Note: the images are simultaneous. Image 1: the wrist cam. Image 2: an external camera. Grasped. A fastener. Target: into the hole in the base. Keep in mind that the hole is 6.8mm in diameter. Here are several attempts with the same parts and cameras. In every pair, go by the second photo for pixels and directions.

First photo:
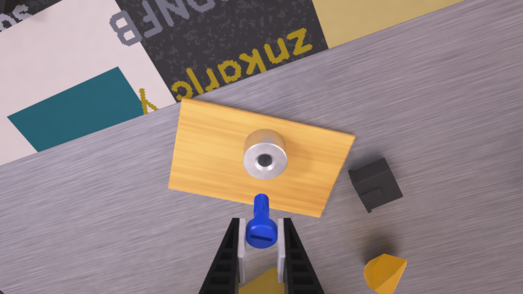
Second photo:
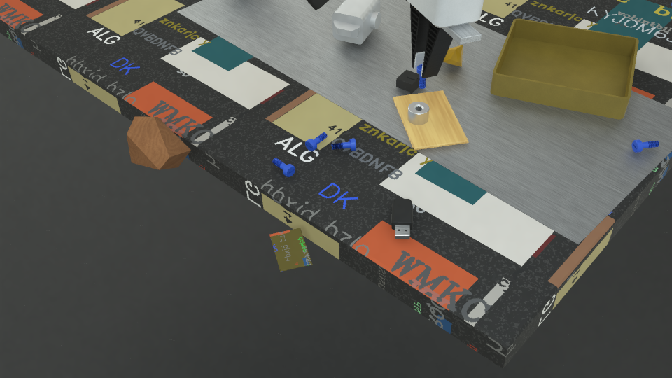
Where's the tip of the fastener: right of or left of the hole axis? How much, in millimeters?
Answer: right, 2 mm
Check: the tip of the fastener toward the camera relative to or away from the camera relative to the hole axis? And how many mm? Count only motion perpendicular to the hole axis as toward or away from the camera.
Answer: toward, 1 mm
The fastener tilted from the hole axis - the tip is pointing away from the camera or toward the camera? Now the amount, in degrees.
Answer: away, 1 deg
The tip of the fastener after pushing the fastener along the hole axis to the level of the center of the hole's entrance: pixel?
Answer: [420, 108]
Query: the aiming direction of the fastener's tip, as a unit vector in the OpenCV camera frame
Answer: [0.05, 0.72, 0.69]

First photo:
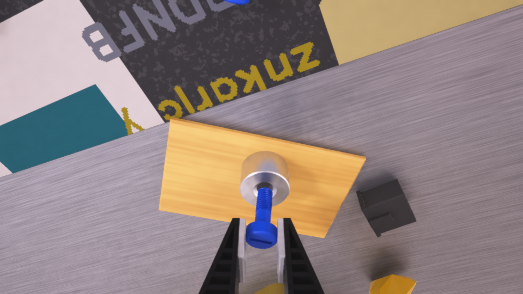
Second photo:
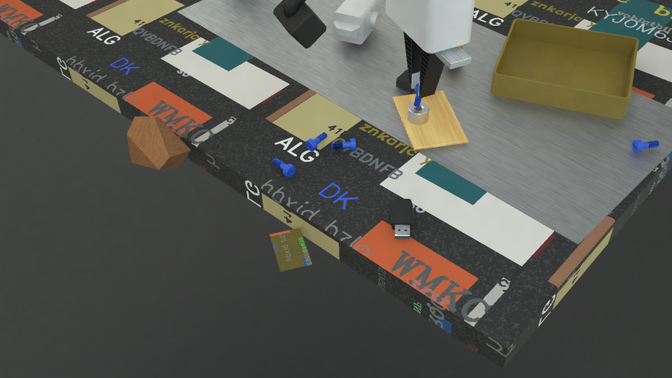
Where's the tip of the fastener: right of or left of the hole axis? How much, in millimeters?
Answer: left, 2 mm
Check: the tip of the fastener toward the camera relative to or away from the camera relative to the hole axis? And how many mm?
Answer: toward, 1 mm
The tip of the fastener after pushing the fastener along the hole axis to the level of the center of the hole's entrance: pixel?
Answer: [416, 108]
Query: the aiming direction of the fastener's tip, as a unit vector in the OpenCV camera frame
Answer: [-0.13, 0.71, 0.69]

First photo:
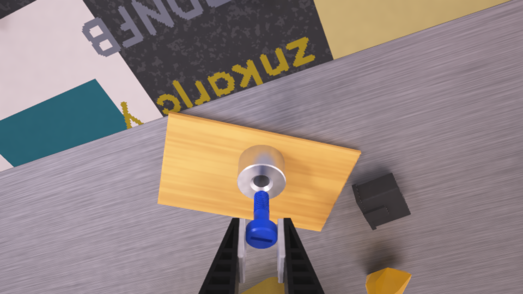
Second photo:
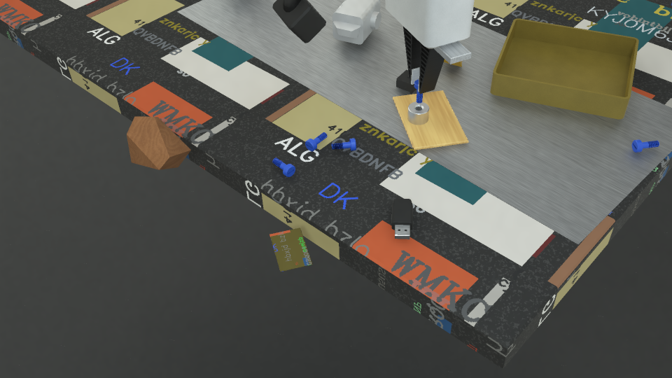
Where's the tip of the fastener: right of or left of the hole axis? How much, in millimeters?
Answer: 0 mm
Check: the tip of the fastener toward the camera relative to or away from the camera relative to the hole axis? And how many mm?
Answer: 0 mm
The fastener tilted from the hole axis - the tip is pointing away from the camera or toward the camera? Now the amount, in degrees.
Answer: 0 deg
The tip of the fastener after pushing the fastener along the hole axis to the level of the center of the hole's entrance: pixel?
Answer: [418, 107]
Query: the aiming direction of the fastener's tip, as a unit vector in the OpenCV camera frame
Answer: [0.02, 0.73, 0.69]

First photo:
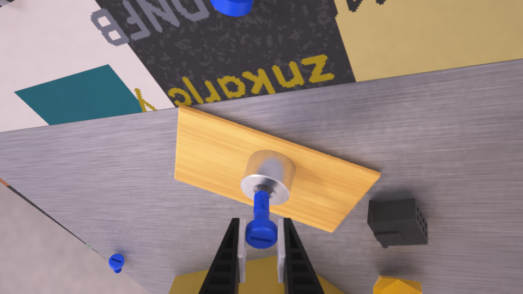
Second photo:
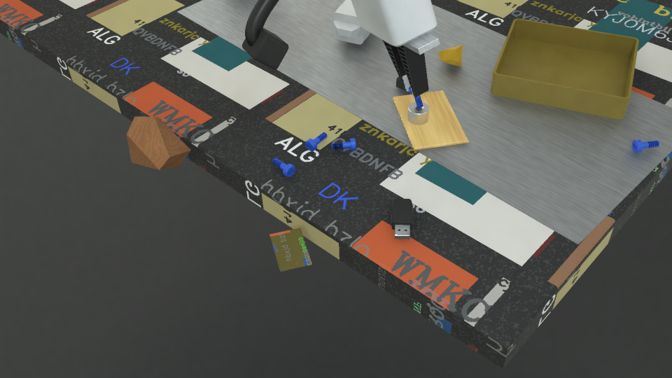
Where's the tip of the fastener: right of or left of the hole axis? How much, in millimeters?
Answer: right, 1 mm
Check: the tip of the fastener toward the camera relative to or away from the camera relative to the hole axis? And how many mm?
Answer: 0 mm
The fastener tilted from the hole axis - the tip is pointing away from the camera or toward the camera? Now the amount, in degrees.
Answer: toward, 6 deg
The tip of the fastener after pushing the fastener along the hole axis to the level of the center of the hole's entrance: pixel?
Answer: [420, 107]
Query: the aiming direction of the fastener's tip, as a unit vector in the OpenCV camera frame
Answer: [0.32, 0.78, 0.54]
